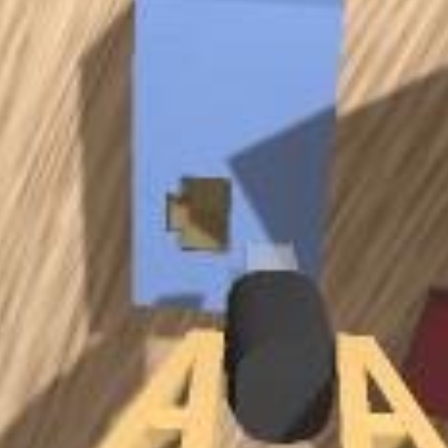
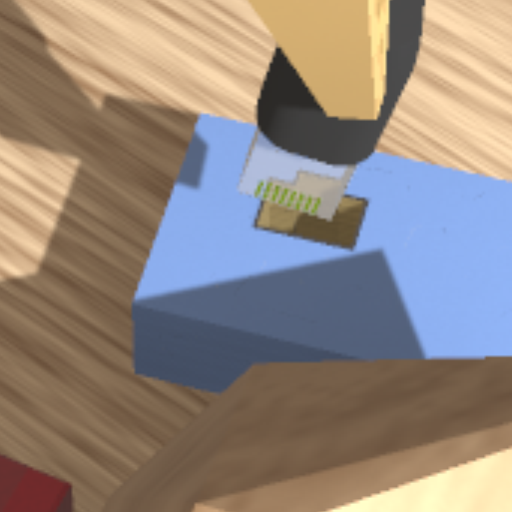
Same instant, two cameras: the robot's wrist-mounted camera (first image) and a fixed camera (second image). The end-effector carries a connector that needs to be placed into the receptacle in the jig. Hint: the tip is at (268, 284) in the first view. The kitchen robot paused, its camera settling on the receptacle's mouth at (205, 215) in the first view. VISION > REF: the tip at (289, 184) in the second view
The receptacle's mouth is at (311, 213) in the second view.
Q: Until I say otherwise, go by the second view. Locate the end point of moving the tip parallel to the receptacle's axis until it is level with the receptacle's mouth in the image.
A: (282, 280)
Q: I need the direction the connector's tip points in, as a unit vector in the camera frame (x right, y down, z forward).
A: [-0.14, 0.37, 0.92]
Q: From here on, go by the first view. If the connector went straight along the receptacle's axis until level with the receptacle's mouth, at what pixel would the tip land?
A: (272, 223)
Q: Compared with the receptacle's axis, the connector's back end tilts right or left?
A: Right
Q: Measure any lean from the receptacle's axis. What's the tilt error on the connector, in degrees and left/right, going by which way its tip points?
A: 2° left
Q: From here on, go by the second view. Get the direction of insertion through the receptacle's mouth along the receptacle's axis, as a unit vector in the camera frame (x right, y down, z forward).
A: [0.03, 0.48, 0.88]
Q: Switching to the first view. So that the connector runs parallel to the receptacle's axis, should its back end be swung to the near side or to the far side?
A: Far side
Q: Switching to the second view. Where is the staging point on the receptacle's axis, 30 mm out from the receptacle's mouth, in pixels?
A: (324, 59)
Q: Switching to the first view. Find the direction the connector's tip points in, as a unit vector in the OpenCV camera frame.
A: [-0.12, -0.25, 0.96]
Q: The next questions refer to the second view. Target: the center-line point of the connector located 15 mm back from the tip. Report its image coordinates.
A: (318, 115)
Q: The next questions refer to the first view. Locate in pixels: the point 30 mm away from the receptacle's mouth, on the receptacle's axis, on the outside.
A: (185, 310)
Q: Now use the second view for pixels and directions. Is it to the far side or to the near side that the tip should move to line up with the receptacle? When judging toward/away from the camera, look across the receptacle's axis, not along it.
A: Far side
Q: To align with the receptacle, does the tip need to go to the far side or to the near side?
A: Far side
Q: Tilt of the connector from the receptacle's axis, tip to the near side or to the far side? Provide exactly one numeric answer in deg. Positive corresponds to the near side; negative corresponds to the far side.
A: -5
